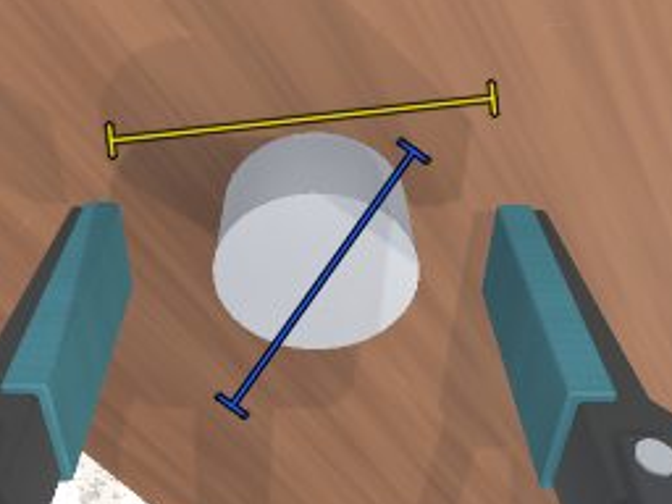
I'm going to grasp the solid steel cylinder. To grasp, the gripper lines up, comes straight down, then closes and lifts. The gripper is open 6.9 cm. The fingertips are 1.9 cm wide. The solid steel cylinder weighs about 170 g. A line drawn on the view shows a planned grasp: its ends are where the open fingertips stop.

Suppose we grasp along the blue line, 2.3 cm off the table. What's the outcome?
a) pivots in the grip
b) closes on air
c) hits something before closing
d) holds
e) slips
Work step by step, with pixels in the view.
Open fingertips: (231, 405) and (413, 151)
Way in: clear.
Between the pads: nothing. They close 0.3 cm short of it.
Answer: b
